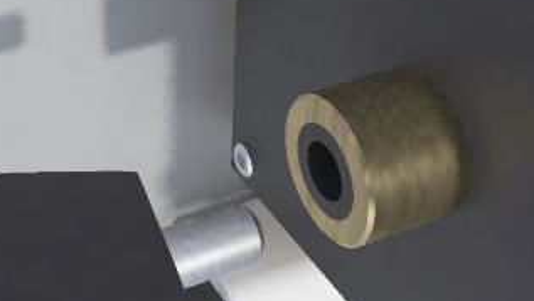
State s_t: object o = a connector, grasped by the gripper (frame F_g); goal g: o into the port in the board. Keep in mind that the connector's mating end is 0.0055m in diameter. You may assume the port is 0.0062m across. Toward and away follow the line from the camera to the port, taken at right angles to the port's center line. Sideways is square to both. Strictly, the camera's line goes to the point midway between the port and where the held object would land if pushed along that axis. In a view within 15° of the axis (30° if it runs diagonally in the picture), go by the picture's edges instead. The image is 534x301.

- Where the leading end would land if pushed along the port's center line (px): [352, 196]
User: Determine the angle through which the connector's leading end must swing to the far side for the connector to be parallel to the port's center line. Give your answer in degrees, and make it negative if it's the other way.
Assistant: 0.0
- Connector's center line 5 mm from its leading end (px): [205, 247]
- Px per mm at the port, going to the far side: 4.7
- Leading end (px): [253, 230]
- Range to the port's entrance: 12.1 cm
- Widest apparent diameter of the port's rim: 64 px
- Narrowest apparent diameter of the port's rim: 28 px
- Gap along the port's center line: 10.9 mm
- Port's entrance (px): [324, 171]
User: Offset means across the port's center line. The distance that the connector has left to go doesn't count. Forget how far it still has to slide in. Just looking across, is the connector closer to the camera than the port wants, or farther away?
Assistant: closer
